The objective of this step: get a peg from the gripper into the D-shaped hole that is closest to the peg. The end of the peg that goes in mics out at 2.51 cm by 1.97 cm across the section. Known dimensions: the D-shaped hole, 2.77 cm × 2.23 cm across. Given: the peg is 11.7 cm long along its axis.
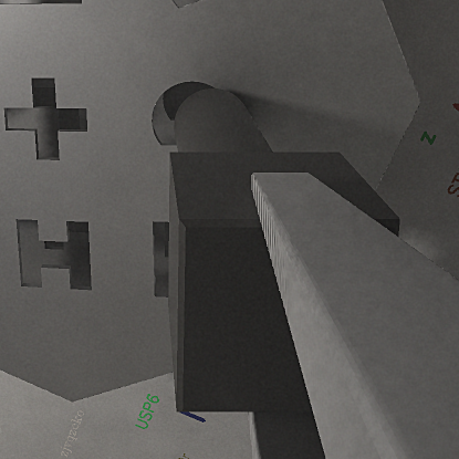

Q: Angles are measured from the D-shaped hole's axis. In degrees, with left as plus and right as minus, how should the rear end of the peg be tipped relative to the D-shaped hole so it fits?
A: +9°
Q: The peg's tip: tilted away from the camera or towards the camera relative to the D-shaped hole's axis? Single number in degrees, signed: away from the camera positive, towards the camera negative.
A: 3
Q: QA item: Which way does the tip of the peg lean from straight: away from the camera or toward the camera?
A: The tip leans 3° away from the camera.
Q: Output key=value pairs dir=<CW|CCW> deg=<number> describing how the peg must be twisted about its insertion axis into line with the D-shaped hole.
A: dir=CCW deg=2
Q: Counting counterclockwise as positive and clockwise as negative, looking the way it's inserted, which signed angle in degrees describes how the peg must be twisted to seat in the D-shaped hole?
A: 2°
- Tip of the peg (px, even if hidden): (211, 124)
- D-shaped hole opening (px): (192, 121)
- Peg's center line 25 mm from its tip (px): (220, 148)
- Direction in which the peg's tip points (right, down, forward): [0.00, -0.22, 0.98]
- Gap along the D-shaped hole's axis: 2.0 mm
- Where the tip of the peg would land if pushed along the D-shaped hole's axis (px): (212, 123)
